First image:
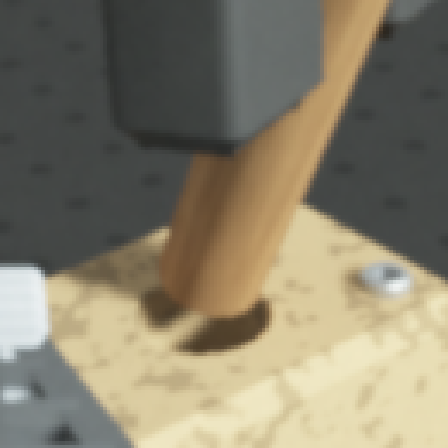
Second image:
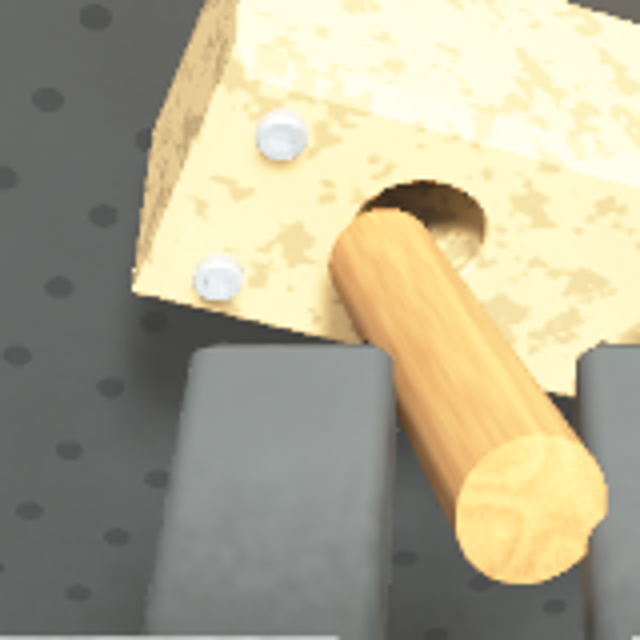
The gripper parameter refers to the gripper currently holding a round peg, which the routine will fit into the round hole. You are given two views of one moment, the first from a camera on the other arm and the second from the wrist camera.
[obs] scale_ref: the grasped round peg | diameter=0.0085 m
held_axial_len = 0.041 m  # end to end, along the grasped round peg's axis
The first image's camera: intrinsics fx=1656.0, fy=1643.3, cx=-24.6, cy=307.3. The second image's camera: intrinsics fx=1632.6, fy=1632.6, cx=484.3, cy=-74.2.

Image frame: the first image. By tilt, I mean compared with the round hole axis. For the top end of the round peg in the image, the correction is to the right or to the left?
left

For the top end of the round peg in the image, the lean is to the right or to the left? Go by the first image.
right

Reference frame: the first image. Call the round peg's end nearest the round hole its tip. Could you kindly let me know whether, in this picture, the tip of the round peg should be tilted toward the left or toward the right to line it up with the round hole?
The tip should be tilted toward the right.

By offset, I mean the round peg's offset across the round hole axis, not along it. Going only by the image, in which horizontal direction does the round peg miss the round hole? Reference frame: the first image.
Rightward

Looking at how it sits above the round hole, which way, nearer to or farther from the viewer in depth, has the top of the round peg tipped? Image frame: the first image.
Toward the viewer

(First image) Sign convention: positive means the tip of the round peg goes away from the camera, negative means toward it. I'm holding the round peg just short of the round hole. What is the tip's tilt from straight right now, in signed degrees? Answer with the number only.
20

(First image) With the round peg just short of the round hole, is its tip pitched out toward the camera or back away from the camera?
Back away from the camera

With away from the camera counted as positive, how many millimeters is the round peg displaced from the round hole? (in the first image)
3 mm
